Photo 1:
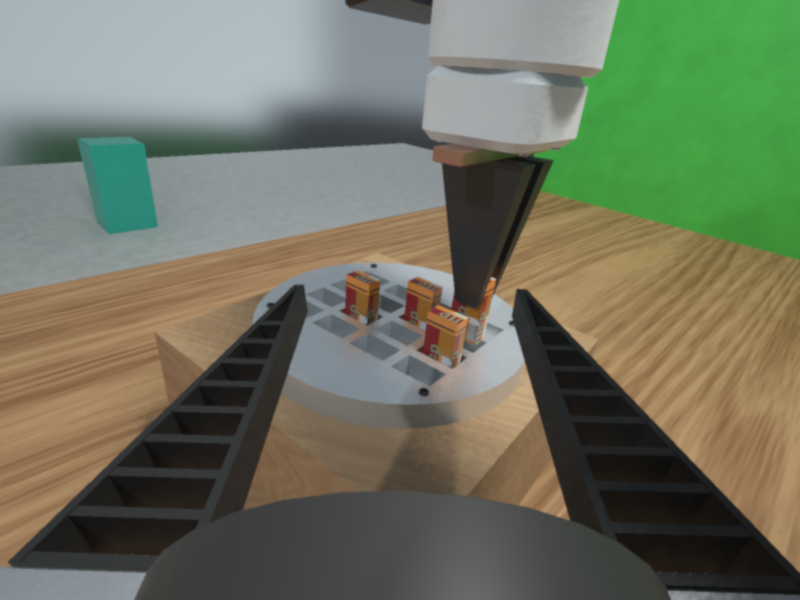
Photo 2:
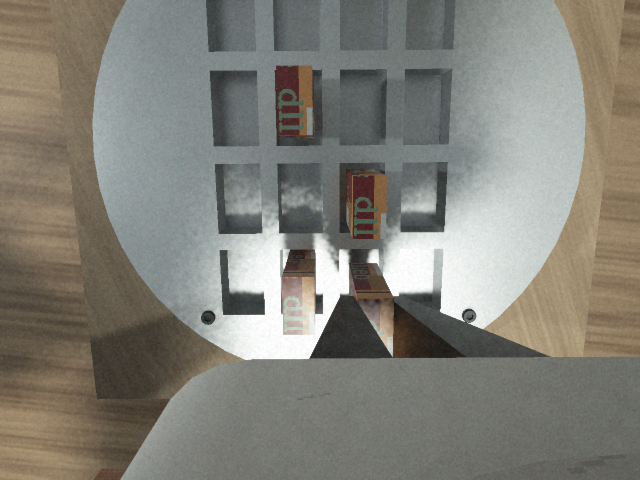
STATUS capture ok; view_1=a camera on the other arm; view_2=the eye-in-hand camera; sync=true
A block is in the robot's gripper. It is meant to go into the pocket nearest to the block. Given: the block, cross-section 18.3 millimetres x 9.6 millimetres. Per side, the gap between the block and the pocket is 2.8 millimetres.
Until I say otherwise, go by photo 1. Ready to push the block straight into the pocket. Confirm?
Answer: Yes. It's lined up and straight, so push it straight in.

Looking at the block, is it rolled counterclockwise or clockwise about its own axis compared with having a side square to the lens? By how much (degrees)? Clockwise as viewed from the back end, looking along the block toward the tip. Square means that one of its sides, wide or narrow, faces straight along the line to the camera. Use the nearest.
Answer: Clockwise, 26.3°
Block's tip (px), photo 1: [465, 335]
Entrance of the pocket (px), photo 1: [462, 339]
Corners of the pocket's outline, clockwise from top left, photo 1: [437, 336], [451, 326], [487, 342], [473, 353]
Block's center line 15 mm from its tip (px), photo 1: [469, 312]
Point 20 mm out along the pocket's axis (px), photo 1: [467, 308]
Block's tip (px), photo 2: [362, 288]
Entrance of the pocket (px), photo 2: [361, 282]
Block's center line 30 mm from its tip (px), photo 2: [372, 321]
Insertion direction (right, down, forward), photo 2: [0.00, -0.20, 0.98]
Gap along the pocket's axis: 3.0 mm
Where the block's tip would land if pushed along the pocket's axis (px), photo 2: [361, 285]
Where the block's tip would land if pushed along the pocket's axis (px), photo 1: [464, 340]
